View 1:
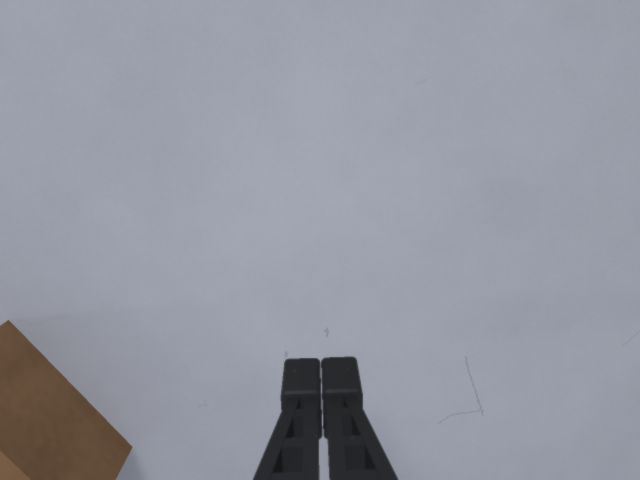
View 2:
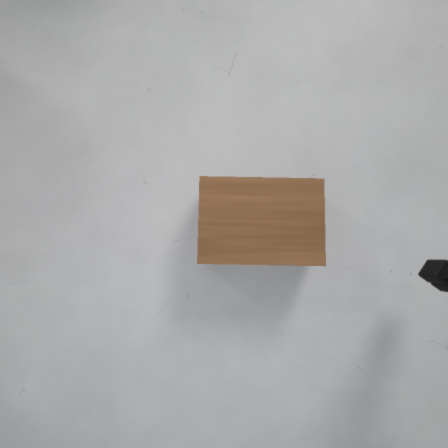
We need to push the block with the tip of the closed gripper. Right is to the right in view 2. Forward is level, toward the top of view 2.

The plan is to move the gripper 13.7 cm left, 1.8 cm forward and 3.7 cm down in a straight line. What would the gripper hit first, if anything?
The block
